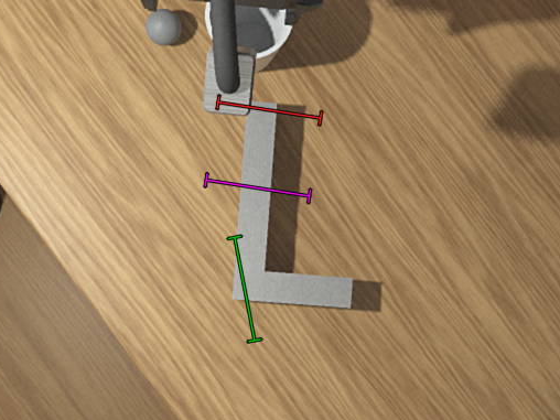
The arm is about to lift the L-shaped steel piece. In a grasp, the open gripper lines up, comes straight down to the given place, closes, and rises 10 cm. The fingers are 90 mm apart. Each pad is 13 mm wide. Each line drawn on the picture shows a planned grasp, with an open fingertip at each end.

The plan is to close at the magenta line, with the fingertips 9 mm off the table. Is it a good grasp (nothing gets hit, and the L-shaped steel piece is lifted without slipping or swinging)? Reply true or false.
false
